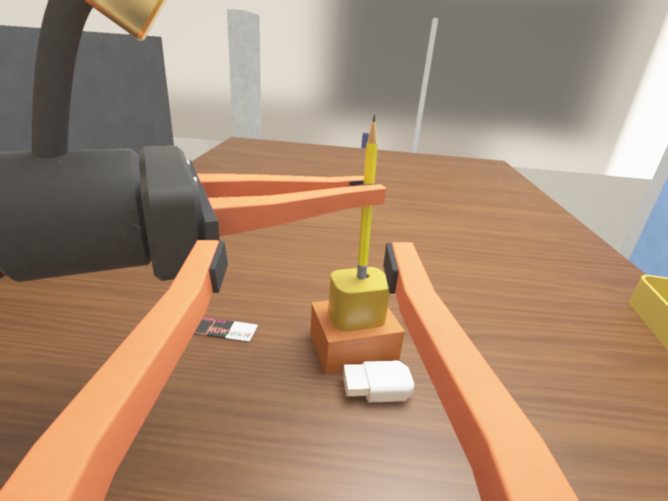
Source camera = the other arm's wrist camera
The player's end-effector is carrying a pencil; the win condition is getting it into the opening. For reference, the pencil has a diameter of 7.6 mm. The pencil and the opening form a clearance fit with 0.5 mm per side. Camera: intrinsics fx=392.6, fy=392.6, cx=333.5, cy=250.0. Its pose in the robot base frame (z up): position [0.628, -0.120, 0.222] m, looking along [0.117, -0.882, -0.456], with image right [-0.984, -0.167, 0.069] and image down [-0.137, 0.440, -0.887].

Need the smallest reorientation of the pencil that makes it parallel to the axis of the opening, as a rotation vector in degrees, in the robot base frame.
[-3, -2, 0]
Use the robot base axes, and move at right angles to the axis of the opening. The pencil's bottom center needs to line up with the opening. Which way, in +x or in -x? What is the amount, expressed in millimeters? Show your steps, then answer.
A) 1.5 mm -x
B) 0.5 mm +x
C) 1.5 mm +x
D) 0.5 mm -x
Move right ≈ 1.7 mm, along [-1.00, -0.04, 0.00]
Move away from the camera ≈ 5.5 mm, along [0.04, -1.00, 0.00]
x: 1.7 × -1.0 + 5.5 × 0.04 = -1.5 mm
So: A
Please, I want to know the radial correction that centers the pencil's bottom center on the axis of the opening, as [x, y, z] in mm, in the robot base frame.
[-1.5, -5.6, 0.0]
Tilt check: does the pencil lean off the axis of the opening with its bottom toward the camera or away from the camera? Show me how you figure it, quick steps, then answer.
If it were straight, the pencil would be seen about 59° from end-on
It's seen about 62° from end-on
Its back end leans 62 - 59 = 3° away from the camera, so its bottom points toward the camera
So: toward
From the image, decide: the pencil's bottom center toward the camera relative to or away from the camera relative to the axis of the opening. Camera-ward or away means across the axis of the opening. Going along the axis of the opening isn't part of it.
toward
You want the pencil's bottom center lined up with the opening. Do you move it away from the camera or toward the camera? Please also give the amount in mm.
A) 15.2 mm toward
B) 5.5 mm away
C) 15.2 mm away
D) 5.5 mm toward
B
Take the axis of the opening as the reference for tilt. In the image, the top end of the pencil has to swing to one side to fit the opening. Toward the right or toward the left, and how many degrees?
Toward the right, 2°
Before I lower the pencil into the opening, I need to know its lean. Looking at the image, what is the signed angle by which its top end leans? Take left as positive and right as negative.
2°
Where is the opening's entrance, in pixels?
[364, 275]
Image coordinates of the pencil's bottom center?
[361, 278]
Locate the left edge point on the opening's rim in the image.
[358, 274]
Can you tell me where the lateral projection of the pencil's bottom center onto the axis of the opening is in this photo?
[364, 274]
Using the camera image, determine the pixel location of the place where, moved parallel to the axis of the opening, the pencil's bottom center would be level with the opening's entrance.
[361, 278]
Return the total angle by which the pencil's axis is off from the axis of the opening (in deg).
4°
